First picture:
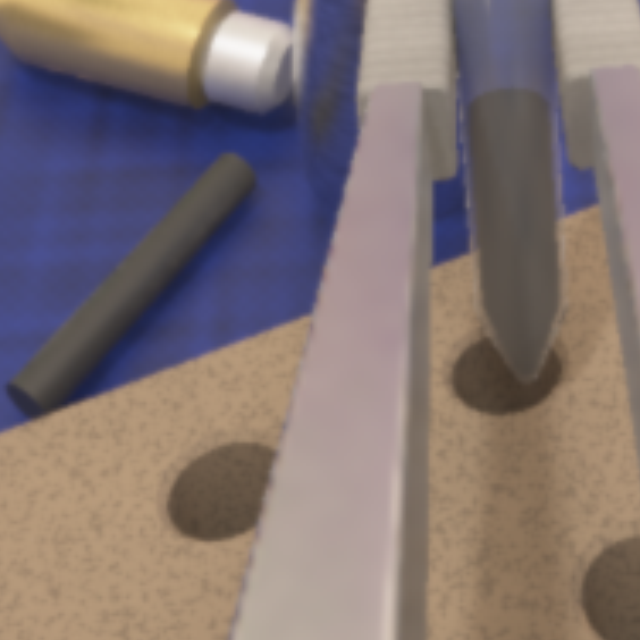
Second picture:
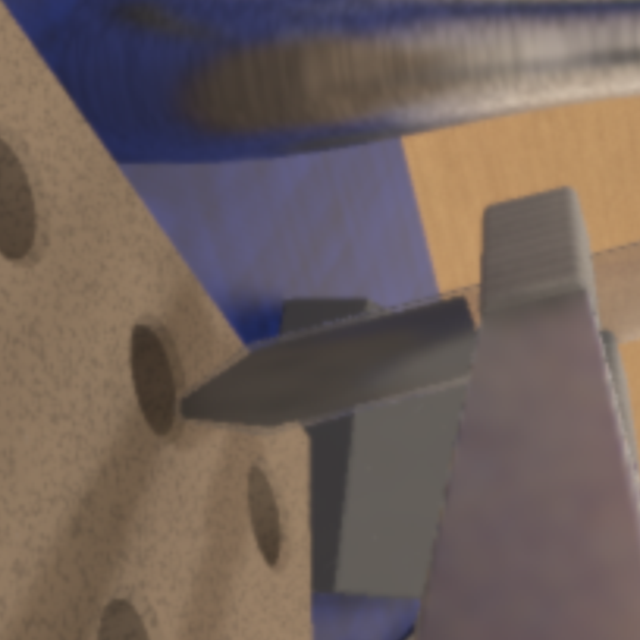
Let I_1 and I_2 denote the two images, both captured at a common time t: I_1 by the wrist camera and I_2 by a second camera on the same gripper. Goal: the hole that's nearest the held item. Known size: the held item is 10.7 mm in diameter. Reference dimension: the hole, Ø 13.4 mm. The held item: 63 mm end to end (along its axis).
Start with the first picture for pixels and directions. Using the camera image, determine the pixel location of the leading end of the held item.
[526, 374]

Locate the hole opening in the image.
[505, 365]

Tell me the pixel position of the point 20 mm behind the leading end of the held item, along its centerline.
[516, 229]

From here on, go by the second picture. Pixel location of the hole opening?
[159, 377]

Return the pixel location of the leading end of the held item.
[177, 410]

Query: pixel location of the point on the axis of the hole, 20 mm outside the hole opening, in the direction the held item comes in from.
[320, 330]

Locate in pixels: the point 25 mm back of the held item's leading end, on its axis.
[385, 355]

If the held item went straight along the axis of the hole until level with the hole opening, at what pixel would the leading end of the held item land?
[159, 415]

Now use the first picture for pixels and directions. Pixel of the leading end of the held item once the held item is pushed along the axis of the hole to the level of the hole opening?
[528, 389]

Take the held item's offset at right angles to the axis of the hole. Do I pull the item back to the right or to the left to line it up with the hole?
left

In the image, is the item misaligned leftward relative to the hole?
No

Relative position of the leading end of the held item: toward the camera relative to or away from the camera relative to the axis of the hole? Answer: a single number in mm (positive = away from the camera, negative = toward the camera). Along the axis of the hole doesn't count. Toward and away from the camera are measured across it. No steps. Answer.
-4.3

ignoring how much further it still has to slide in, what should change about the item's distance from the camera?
make it farther

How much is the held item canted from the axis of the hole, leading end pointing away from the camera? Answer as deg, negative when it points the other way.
-0.9

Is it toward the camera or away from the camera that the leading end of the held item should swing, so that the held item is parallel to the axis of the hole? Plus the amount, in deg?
0.9° away
